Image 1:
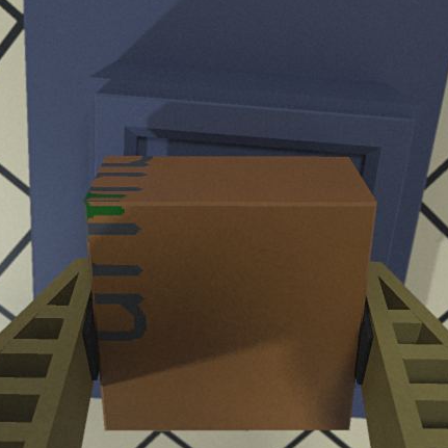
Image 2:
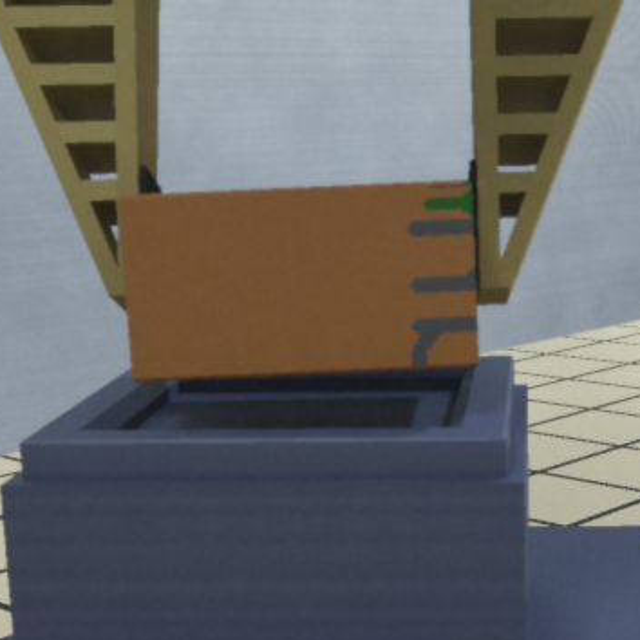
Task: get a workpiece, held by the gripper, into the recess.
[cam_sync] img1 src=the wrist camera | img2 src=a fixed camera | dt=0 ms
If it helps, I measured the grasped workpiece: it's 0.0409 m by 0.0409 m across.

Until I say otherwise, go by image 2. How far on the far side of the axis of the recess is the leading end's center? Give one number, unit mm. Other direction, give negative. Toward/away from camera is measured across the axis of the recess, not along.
-0.5

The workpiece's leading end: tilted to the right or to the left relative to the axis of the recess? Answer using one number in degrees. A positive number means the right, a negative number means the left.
1

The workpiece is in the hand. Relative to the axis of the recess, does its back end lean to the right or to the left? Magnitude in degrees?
1° left

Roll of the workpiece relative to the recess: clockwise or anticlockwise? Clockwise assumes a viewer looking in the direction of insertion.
anticlockwise

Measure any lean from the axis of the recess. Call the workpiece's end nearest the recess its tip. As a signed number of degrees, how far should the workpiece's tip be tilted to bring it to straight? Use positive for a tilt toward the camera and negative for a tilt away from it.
-4°

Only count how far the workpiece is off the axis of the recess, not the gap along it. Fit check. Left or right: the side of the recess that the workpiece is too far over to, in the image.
Right

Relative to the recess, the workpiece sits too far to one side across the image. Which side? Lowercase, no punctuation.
right
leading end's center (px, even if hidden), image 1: (226,263)
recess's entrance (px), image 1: (241,255)
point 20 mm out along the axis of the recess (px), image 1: (243,302)
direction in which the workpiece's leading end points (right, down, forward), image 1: [-0.01, -0.44, 0.90]
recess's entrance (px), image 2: (297,392)
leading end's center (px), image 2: (317,357)
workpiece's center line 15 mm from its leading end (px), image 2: (311,242)
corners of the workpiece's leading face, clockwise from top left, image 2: (136,382), (188,350), (466,337), (475,366)
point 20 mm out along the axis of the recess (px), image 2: (291,240)
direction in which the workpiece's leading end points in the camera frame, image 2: [0.04, 0.99, 0.16]
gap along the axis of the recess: 4.6 mm
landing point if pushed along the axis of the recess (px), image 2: (319,392)
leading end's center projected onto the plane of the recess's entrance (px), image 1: (226,253)

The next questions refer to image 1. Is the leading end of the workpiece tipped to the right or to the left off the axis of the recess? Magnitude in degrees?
1° left

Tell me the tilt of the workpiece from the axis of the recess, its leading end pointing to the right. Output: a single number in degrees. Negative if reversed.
-1

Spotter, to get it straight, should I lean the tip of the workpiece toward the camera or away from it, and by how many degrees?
Away from the camera, 4°

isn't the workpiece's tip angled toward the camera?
yes
